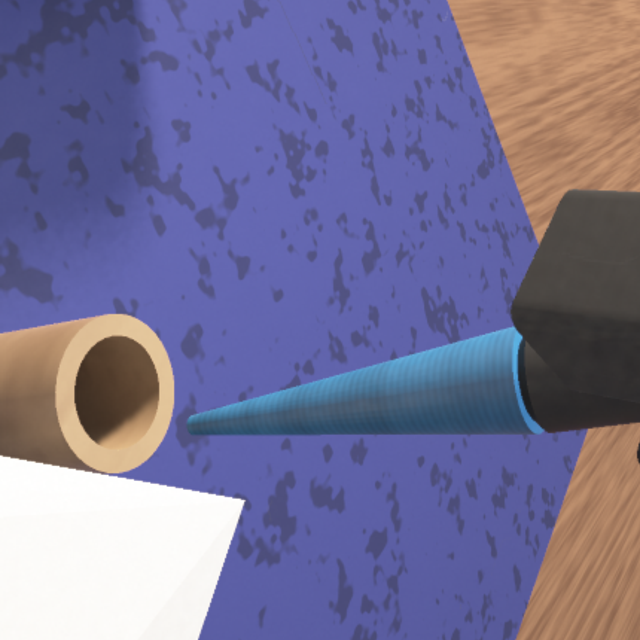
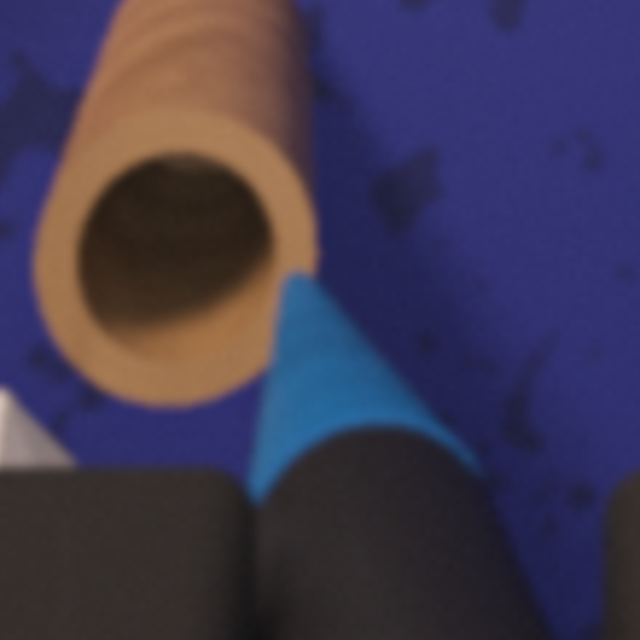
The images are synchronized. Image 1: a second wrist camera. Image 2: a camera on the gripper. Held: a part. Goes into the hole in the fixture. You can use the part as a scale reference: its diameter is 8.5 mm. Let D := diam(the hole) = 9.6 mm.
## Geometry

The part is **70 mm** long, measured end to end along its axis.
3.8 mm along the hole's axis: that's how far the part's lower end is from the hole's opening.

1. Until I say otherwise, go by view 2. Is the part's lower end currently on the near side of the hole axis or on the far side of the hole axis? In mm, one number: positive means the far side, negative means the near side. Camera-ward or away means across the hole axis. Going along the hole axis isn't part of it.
+0.1

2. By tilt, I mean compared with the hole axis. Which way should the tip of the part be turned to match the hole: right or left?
Right

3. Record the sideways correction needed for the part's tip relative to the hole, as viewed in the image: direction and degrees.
Right, 4°

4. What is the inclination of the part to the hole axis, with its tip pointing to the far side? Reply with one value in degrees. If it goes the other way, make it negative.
+4

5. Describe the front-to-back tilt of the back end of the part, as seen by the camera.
Leaning toward the camera

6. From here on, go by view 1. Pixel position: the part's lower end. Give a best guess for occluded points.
(192, 425)

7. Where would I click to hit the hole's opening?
(118, 391)

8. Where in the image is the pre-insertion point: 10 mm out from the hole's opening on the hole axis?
(209, 379)

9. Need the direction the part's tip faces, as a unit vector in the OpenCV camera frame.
[-0.93, 0.20, 0.30]

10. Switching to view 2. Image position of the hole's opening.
(176, 256)

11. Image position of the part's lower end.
(298, 290)

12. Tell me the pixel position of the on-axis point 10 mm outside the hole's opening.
(164, 331)

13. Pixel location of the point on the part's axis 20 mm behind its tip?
(337, 433)

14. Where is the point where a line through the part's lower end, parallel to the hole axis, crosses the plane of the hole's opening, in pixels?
(298, 263)

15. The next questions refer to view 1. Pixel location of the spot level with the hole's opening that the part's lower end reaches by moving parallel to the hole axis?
(160, 429)

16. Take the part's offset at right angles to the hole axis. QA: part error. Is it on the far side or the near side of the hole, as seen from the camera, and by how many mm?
Far side, 4.6 mm

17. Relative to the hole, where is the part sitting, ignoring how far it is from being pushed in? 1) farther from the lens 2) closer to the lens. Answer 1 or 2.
1
